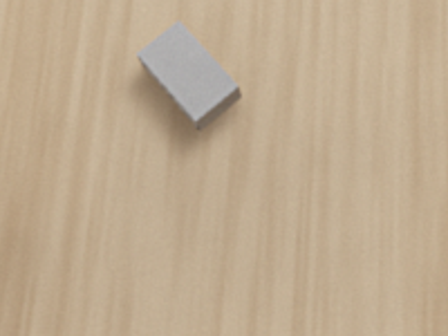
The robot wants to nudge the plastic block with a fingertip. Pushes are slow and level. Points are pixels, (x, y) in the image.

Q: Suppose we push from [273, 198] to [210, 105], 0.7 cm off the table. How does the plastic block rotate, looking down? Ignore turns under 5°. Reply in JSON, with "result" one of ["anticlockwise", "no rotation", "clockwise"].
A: {"result": "no rotation"}
